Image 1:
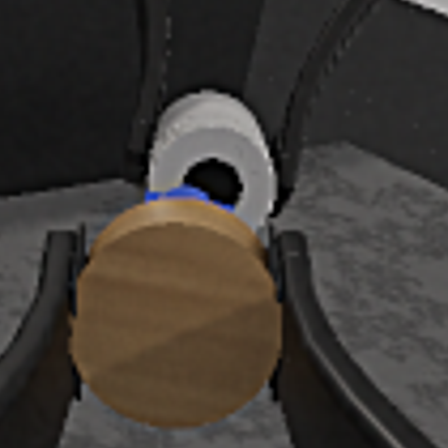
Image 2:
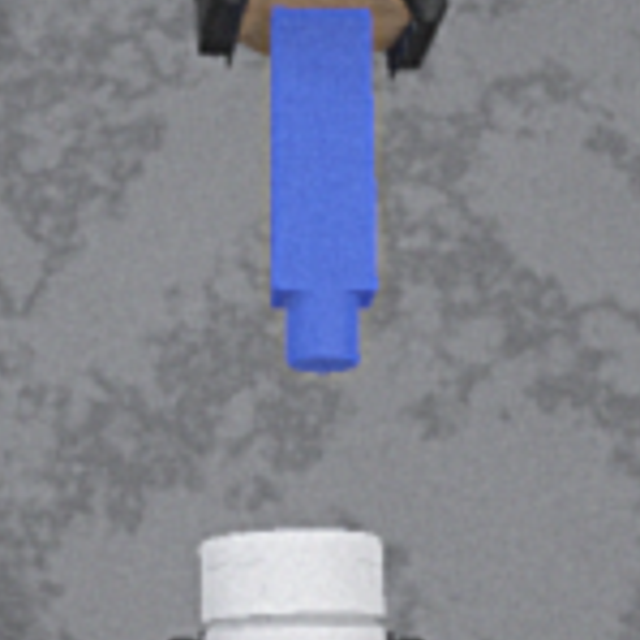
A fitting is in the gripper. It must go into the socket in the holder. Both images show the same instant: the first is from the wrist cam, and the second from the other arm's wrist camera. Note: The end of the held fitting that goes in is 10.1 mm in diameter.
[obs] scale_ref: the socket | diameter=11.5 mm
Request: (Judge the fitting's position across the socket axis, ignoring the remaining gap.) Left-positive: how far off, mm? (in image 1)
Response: 5 mm
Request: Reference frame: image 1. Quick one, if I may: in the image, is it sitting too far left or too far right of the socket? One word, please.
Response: left
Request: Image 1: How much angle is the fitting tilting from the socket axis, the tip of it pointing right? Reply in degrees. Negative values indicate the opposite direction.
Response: 1.3
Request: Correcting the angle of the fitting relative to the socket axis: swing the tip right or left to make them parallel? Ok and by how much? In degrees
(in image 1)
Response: 1.3 degrees left
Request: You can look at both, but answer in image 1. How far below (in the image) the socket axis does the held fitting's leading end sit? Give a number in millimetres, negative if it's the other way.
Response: -1
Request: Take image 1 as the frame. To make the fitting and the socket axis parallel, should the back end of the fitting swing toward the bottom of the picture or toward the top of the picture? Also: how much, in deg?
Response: 1.2 degrees down
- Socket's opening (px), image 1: [212, 188]
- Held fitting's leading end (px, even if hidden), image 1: [184, 214]
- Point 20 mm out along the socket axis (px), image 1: [214, 212]
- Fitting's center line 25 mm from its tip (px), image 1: [182, 248]
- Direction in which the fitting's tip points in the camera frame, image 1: [0.03, -0.12, 0.99]
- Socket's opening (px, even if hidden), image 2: [290, 541]
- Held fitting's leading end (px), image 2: [323, 365]
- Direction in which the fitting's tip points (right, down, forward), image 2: [0.01, 0.99, -0.14]
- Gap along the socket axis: 24 mm
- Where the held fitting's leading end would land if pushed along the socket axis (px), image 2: [329, 540]
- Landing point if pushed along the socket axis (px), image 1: [184, 184]
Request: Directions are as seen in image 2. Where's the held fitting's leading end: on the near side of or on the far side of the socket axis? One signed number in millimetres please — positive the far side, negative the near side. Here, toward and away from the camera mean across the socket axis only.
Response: 1
